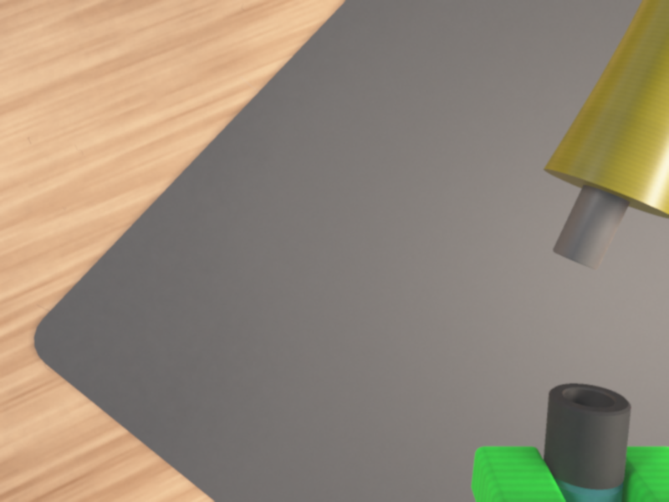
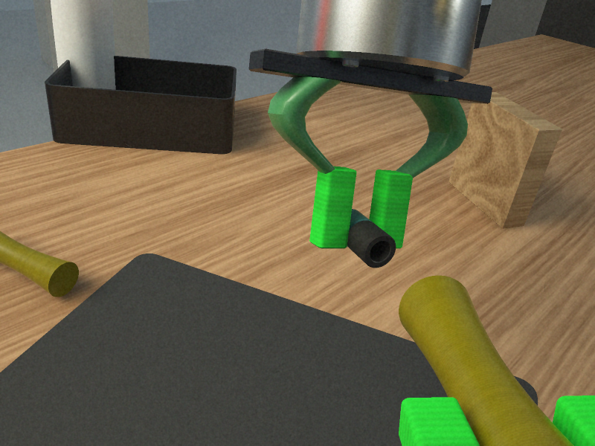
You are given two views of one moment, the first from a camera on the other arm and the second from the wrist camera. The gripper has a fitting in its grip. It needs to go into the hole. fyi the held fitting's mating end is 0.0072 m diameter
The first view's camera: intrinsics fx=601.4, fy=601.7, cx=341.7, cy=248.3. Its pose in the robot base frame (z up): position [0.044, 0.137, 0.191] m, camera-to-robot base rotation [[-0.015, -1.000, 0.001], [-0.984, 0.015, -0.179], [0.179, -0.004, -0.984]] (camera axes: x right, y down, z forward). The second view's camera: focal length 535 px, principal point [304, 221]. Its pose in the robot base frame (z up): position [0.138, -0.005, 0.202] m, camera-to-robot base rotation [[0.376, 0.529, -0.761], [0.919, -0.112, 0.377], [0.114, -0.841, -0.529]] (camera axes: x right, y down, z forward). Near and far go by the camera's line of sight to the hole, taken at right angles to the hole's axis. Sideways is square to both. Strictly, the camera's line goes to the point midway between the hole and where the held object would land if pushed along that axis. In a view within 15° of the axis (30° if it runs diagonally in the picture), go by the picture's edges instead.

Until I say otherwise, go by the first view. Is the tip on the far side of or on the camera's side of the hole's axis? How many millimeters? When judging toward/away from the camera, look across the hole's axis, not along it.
0.8 mm to the far side
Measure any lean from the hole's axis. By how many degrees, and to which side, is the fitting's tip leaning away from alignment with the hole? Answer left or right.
20 degrees, left
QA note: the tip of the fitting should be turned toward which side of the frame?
Right
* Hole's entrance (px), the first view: [589, 396]
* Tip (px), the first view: [574, 260]
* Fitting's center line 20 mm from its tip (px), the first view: [632, 139]
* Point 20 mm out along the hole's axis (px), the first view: [600, 272]
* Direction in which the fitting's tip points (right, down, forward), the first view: [-0.37, 0.91, 0.17]
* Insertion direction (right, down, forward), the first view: [-0.02, 0.99, 0.16]
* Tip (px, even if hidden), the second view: [424, 290]
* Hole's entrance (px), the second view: [380, 251]
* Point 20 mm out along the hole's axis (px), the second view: [414, 281]
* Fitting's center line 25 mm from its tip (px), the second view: [449, 334]
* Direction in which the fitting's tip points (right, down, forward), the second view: [-0.05, -0.32, 0.95]
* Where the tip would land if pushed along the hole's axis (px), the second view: [386, 258]
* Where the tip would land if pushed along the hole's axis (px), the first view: [563, 390]
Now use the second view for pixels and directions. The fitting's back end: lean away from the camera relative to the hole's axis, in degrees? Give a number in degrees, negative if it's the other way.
-18
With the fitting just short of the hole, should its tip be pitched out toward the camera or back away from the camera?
Out toward the camera
